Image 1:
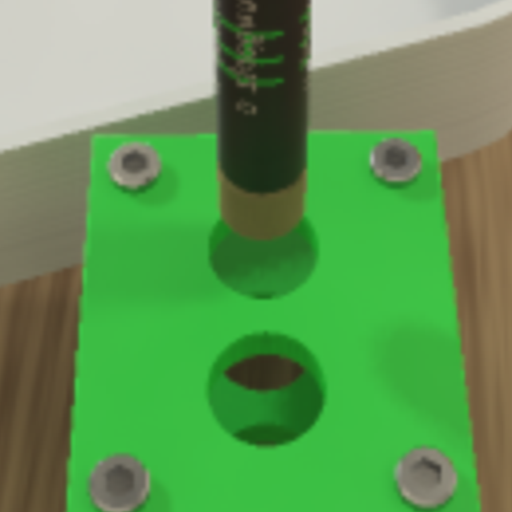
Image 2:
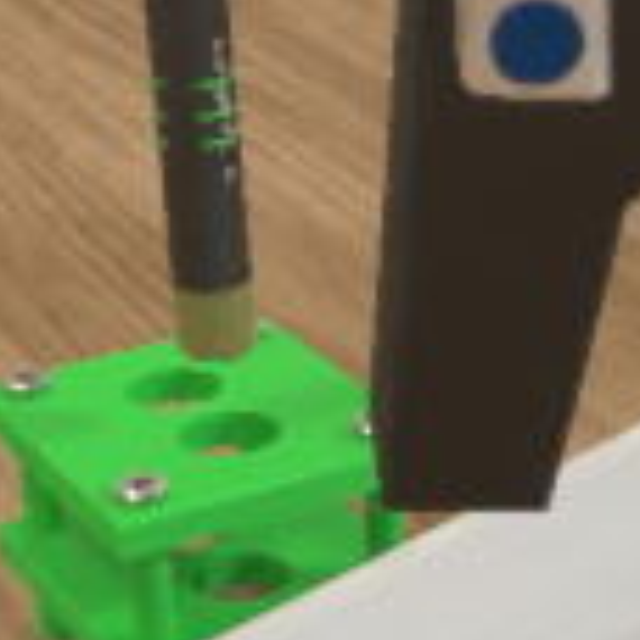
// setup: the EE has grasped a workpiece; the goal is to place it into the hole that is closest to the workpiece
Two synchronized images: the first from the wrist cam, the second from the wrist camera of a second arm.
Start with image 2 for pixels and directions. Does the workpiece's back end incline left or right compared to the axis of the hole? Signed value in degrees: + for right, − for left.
0
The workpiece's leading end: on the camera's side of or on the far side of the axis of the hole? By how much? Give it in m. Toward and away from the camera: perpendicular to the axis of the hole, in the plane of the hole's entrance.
0.0015 m to the far side
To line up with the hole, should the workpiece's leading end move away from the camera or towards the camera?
towards
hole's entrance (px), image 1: (263, 247)
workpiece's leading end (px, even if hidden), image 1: (262, 205)
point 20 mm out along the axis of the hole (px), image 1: (263, 144)
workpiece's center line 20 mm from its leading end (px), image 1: (262, 95)
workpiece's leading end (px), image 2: (218, 350)
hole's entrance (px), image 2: (228, 433)
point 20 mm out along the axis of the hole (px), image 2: (215, 284)
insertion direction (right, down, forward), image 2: [0.10, 0.89, 0.45]
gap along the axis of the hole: 0.0107 m
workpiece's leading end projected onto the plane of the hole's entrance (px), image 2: (225, 428)
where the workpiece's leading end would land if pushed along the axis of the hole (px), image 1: (262, 259)
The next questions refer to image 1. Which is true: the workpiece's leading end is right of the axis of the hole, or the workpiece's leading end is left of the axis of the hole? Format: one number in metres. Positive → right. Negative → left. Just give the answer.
-0.0002
